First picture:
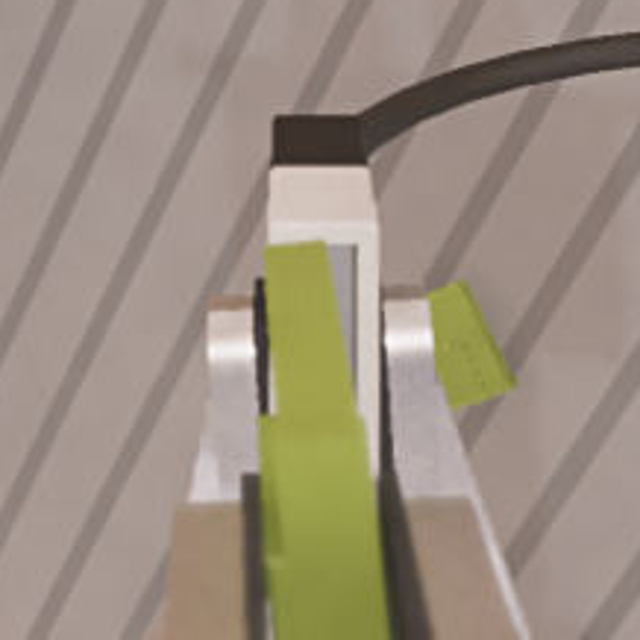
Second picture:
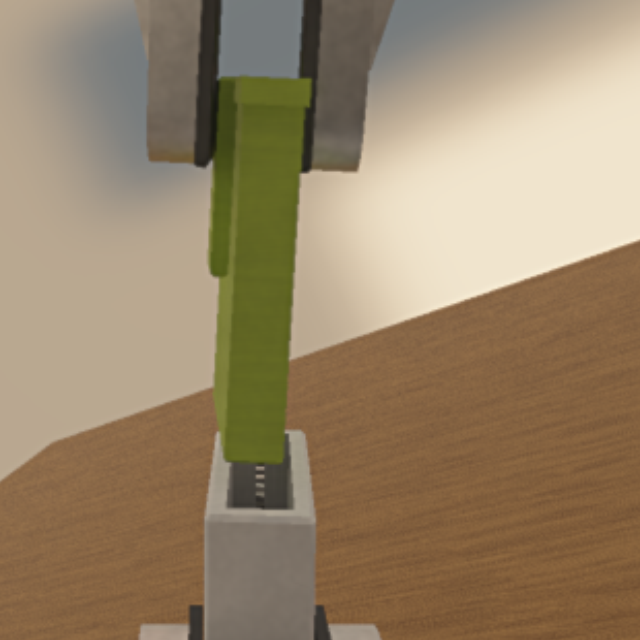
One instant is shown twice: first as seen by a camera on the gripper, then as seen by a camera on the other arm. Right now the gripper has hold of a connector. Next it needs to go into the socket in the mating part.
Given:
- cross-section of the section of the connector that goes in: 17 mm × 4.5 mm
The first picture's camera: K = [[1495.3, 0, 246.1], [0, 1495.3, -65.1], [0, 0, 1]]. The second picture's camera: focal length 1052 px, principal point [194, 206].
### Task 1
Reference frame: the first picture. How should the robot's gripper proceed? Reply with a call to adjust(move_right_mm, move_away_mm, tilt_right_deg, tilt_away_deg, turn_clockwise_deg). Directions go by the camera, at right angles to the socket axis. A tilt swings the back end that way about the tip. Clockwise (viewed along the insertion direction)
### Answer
adjust(1.3, 1.8, -3, 0, 5)
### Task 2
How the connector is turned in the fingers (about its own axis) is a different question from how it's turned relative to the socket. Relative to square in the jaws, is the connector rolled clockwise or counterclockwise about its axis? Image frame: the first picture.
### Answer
counterclockwise
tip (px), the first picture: [305, 350]
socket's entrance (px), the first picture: [324, 356]
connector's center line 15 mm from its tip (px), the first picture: [319, 459]
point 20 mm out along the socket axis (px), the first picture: [331, 504]
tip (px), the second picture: [244, 428]
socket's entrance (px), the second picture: [260, 467]
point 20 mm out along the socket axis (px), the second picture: [263, 225]
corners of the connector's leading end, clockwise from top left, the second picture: [212, 397], [261, 399], [282, 465], [223, 463]
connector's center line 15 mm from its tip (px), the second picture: [254, 251]
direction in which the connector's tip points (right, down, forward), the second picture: [-0.05, 0.99, 0.11]
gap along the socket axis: 3 mm
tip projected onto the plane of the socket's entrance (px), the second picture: [244, 459]
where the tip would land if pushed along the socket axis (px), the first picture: [305, 334]
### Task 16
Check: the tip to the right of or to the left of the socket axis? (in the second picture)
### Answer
left
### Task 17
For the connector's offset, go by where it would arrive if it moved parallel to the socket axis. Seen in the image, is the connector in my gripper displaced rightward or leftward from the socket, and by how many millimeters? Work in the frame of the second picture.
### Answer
Leftward, 1 mm
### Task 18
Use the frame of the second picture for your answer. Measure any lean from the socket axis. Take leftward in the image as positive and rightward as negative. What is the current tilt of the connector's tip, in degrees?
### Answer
3°
